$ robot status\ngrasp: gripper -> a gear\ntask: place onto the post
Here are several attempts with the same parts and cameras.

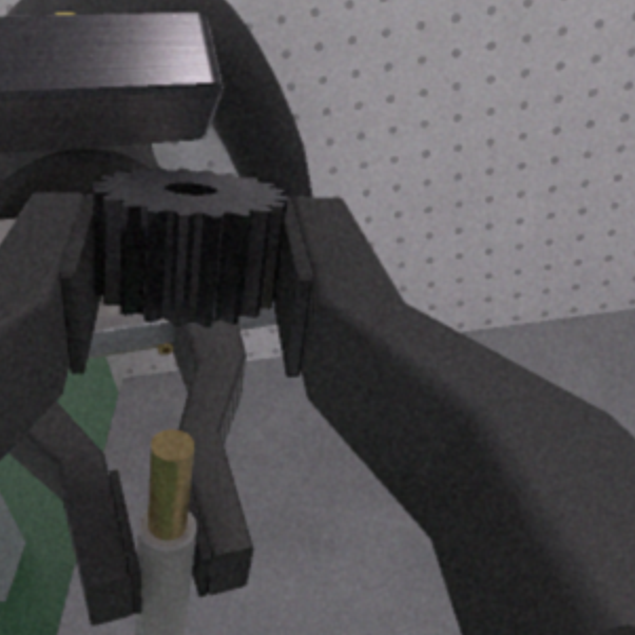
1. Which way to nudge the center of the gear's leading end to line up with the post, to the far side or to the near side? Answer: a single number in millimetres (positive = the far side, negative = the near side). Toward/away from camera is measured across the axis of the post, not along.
-3
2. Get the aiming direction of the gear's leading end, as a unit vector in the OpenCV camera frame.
[-0.06, 0.92, 0.39]

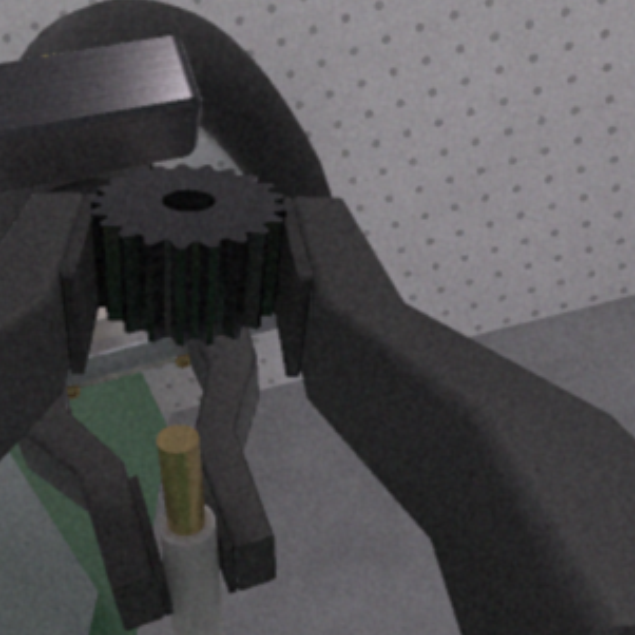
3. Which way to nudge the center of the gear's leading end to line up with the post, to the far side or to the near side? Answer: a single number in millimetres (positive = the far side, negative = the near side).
1
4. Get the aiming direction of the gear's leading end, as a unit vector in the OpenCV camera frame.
[-0.02, 0.84, 0.55]

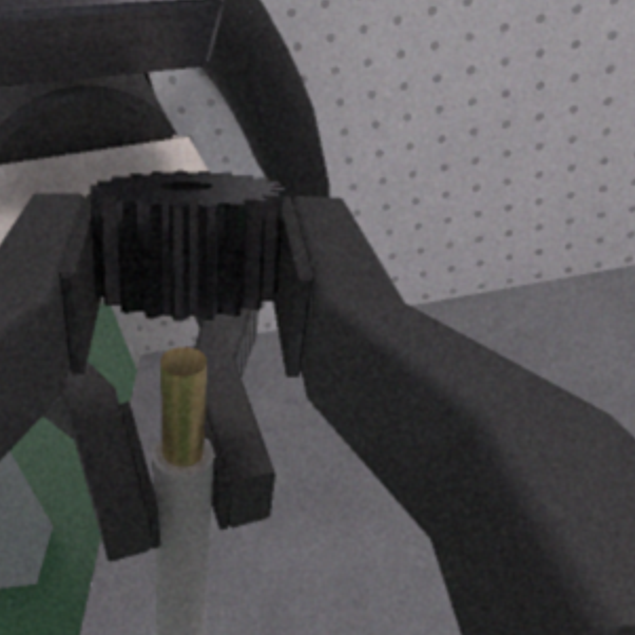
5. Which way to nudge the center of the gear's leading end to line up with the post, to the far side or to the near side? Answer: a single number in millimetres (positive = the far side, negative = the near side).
-1
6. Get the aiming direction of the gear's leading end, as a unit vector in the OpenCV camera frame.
[0.00, 0.94, 0.35]

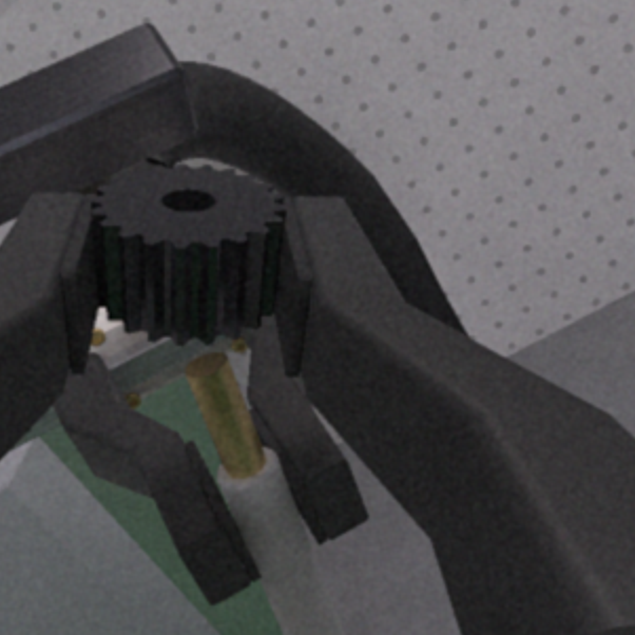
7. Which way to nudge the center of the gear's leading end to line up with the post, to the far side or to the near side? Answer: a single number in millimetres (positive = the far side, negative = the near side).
0
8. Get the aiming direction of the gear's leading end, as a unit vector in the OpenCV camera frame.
[-0.02, 0.84, 0.55]

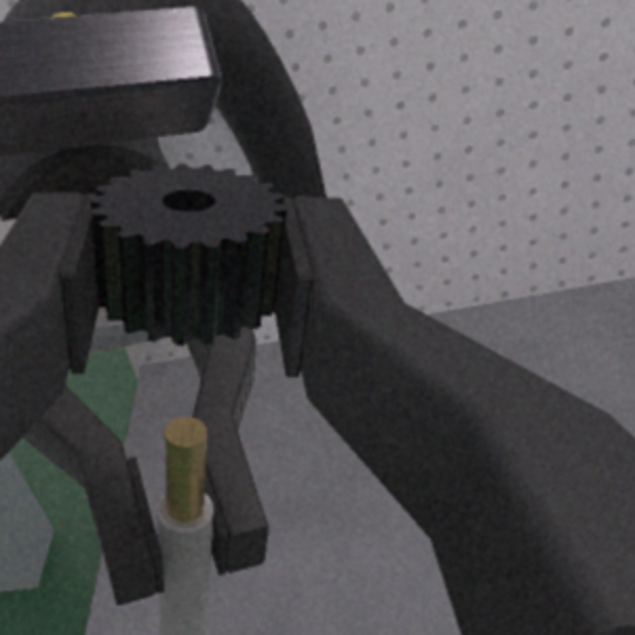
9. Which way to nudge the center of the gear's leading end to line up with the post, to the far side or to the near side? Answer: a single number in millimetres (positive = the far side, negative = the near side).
0
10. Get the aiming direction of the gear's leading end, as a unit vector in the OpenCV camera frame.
[-0.02, 0.84, 0.55]

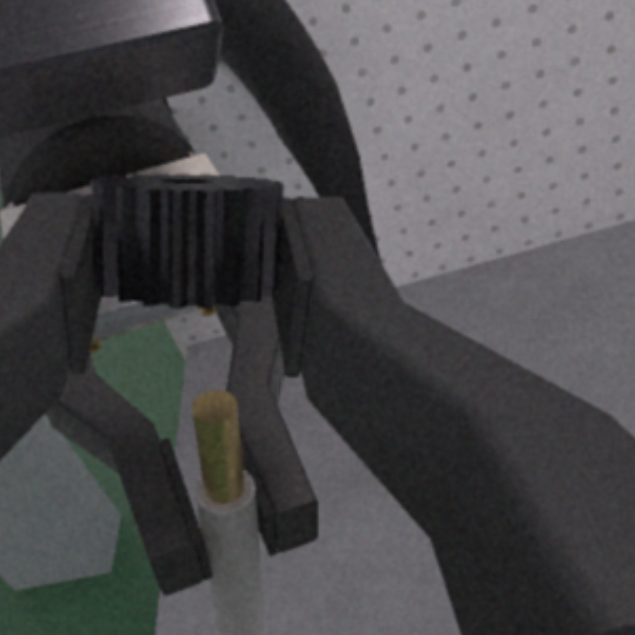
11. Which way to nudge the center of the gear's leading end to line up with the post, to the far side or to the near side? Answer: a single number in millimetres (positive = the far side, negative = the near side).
-4
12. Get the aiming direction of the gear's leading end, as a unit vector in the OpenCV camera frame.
[-0.01, 0.97, 0.26]
